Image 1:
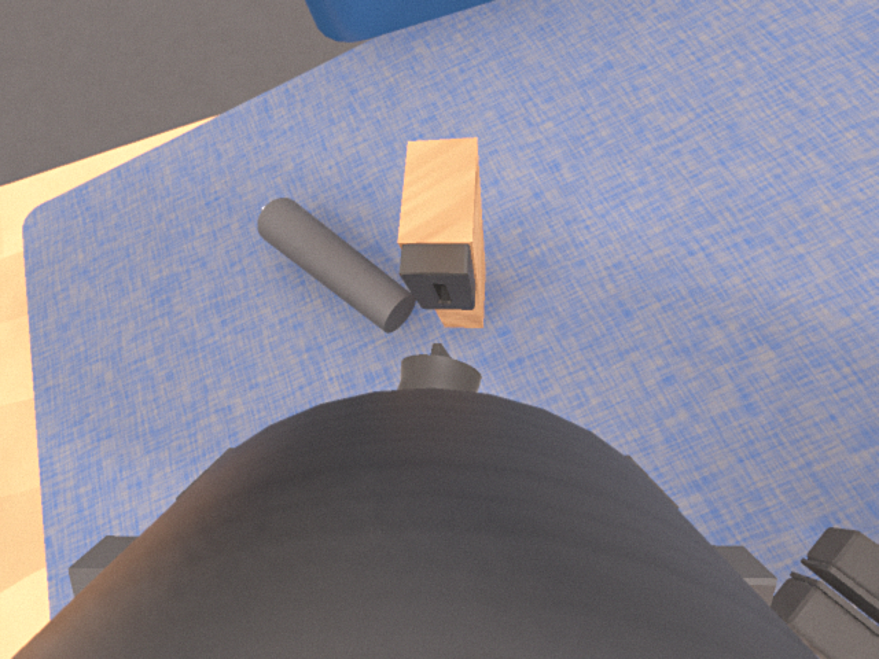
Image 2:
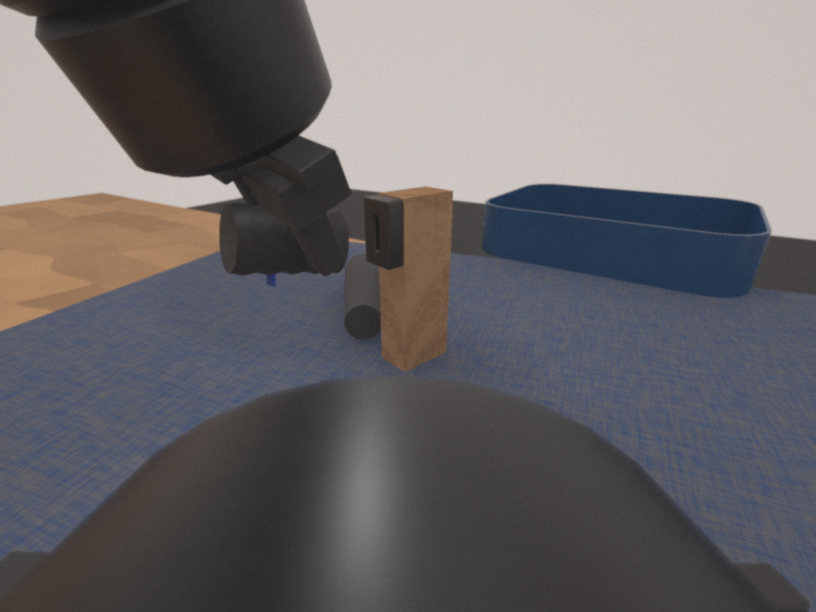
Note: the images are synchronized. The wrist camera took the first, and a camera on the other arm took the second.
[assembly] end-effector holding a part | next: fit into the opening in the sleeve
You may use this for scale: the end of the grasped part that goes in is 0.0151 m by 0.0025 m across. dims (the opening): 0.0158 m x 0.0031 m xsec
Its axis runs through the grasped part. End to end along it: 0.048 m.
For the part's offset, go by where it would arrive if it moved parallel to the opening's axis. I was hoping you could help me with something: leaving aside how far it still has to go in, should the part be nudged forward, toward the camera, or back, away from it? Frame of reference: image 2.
back
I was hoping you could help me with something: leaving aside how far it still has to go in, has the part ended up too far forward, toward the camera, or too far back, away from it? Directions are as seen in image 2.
forward
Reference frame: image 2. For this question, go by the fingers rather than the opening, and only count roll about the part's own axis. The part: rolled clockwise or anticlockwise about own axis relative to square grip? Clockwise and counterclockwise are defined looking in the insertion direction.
Anticlockwise
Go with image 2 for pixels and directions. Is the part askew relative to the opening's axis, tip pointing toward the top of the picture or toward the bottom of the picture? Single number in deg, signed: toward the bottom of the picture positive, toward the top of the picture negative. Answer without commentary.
12
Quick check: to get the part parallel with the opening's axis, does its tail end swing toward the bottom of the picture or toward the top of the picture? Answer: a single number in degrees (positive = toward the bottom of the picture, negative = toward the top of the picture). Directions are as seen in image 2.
12
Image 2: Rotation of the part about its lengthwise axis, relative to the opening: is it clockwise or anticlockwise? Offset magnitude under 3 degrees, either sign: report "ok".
Anticlockwise
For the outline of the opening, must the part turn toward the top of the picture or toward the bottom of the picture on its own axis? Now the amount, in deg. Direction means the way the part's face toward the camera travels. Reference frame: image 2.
9 degrees down
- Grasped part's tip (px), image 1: (444, 353)
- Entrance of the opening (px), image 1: (441, 294)
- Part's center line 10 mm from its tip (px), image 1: (439, 387)
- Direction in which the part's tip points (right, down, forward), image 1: [0.15, -0.90, 0.41]
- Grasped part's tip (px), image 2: (346, 242)
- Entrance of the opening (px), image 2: (376, 233)
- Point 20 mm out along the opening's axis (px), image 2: (338, 241)
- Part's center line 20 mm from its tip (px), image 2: (302, 241)
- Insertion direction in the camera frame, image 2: [0.75, -0.27, 0.60]
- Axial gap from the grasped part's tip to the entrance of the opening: 17.2 mm
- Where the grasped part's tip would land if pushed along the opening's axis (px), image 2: (378, 235)
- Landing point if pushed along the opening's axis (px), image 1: (448, 295)
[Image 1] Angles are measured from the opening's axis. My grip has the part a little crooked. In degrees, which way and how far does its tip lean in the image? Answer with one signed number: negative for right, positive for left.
-5°
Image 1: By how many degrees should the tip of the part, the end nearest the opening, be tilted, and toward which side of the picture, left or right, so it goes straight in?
5° to the left
